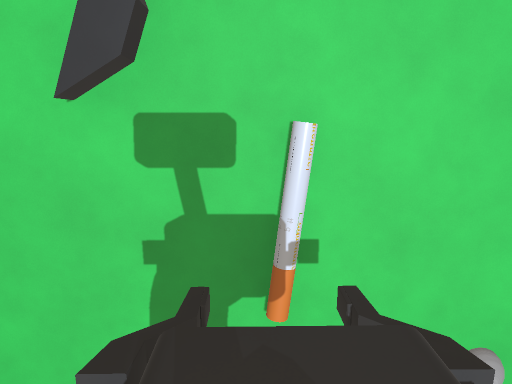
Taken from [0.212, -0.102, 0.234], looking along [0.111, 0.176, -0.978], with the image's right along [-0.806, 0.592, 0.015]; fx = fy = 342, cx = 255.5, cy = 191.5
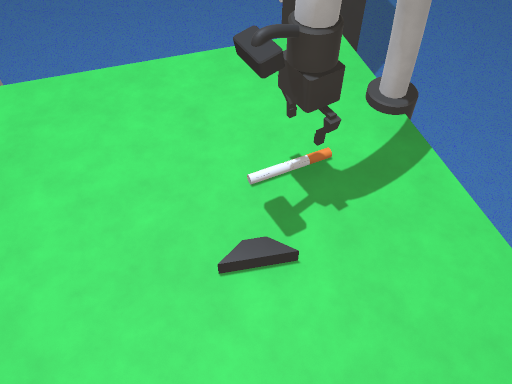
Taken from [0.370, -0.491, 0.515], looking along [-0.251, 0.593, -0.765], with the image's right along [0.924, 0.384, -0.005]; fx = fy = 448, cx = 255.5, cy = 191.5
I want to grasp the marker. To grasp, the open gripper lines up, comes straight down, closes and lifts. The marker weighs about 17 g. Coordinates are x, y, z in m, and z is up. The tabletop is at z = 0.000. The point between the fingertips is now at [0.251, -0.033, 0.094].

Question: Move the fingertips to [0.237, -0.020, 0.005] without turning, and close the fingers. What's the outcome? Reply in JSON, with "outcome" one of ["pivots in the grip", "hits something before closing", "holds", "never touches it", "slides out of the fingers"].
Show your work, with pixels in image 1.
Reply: Open fingertips: [251, 236] and [331, 236]
Their height above the table: 0.005 m
Way in: clear.
The fingers overlap it by 0.011 m from their tips.
Width at the pads: 0.016 m
Once gripped, the pads press on it head-on.
Weight: about 17 g
Center of mass: [290, 225], 0.009 m horizontally from the middle of where it's gripped
The pads can hold that.
Answer: {"outcome": "holds"}

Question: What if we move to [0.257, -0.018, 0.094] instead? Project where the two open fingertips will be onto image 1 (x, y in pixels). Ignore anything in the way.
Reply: [218, 329] and [342, 328]

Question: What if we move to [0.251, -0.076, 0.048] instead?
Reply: [172, 199] and [274, 198]

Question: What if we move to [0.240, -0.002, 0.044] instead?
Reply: [265, 284] and [359, 283]

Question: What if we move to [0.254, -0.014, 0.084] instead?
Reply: [230, 320] and [347, 319]

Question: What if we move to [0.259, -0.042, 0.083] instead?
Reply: [186, 281] and [305, 280]

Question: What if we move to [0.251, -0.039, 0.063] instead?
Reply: [209, 259] and [316, 259]
